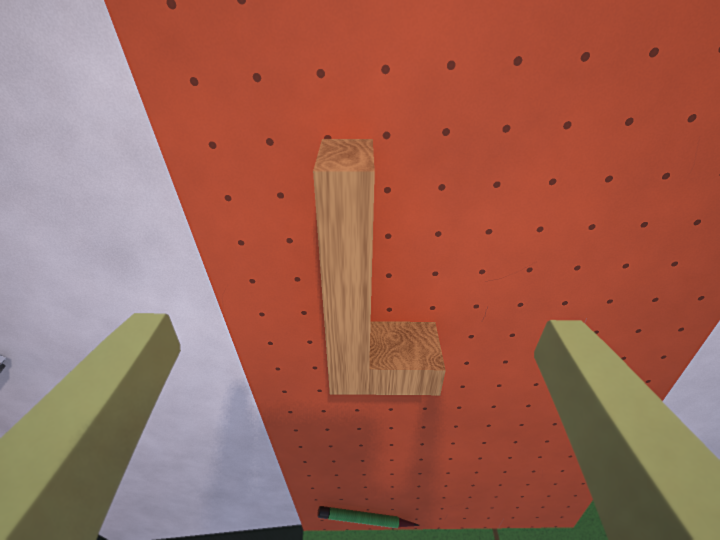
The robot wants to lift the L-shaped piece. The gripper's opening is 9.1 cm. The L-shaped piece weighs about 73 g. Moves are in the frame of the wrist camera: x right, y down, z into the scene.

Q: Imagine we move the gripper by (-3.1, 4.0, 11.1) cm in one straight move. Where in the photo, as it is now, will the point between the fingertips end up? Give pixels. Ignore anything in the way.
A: (301, 373)

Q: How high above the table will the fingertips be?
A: 2.9 cm

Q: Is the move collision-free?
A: No

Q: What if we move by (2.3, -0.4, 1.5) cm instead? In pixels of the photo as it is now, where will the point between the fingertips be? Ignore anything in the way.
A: (437, 312)

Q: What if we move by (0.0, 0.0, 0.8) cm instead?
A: (358, 328)

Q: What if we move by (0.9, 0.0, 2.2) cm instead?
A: (388, 321)

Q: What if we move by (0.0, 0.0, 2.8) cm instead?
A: (358, 319)
